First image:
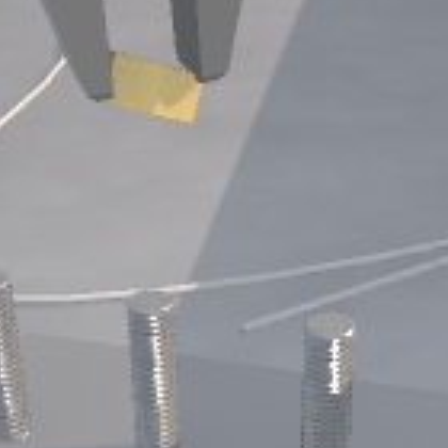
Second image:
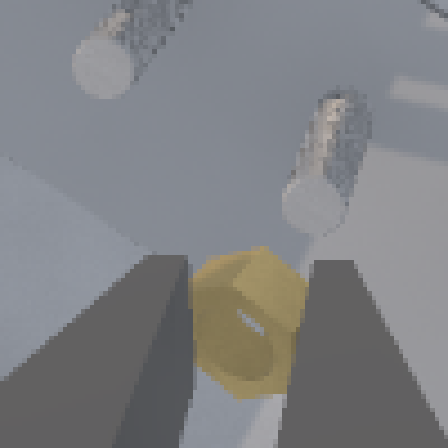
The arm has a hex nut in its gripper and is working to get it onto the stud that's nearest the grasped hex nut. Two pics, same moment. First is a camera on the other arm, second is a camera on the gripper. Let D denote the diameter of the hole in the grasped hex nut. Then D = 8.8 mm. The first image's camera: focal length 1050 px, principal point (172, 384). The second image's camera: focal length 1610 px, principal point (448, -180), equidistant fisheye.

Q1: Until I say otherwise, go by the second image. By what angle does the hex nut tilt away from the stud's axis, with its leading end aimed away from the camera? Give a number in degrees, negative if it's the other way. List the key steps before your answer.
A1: Leading end at (269, 304)
10 mm back along its center line: (217, 362)
If it were straight, that would be at (251, 353)
The difference has a component of 24.7 px away from the camera
At about 8.96 px/mm, that's 24.7 / 8.96 = 2.8 mm
Its back end leans asin(2.8 / 10) = 16° that way, so its leading end points toward the camera
Answer: -16

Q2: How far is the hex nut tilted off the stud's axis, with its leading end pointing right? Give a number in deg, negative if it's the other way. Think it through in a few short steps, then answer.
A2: Leading end at (269, 304)
10 mm back along its center line: (217, 362)
If it were straight, that would be at (251, 353)
The difference has a component of 29.3 px left
At about 10.74 px/mm, that's 29.3 / 10.74 = 2.7 mm
Its back end leans asin(2.7 / 10) = 16° that way, so its leading end points right
Answer: 16

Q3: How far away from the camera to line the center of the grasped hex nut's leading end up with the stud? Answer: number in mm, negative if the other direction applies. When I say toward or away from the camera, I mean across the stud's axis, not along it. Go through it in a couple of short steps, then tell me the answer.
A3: The second image: leading end at (269, 304), stud at (313, 207)
The first image: leading end at (143, 111), stud at (150, 300)
Let g be the gap along the axis, d the offset away from the second image's camera, and s the offset to the right in the second image
s ≈ -1.1 mm
In the second image it looks 10.6 mm out along the axis: 0.43 g + 0.9 d + 0.01 s = 10.6
In the first image it looks 26.7 mm out along the axis: 0.88 g + 0.47 d + 0.06 s = 26.7
Solving: g = 32.4 mm, d = -3.7 mm
Answer: 3.7
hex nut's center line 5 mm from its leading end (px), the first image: (152, 75)
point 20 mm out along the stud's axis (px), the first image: (143, 182)
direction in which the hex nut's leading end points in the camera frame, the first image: [-0.26, 0.92, 0.29]
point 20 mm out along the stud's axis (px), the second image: (287, 282)
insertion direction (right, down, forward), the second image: [0.06, -0.18, 0.98]
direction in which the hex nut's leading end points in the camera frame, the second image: [0.40, -0.33, 0.85]
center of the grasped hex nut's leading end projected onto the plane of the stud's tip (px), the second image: (313, 178)
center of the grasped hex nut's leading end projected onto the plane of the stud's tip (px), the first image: (154, 310)

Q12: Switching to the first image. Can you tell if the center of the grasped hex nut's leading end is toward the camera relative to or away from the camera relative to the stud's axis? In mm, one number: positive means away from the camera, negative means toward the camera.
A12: -3.7

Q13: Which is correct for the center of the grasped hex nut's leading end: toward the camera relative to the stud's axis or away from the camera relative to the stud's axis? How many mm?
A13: 3.7 mm toward

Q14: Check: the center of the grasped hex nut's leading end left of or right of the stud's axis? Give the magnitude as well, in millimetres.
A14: 0.6 mm right
